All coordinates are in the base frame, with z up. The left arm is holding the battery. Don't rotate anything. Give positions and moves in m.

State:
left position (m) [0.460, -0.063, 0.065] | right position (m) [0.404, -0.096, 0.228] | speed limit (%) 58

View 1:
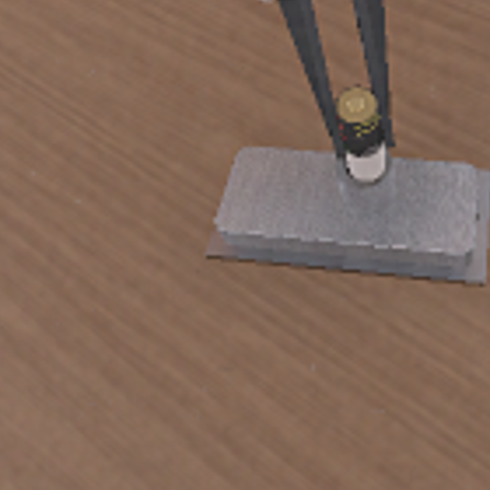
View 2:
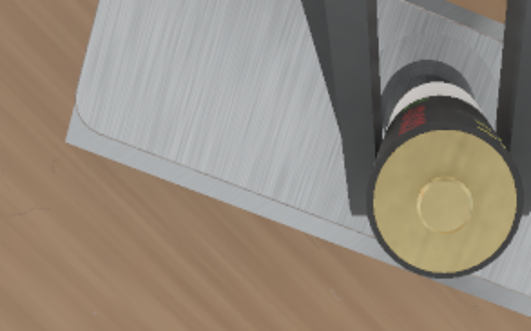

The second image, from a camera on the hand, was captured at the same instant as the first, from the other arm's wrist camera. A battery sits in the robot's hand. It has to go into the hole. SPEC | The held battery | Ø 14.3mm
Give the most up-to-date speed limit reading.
58%
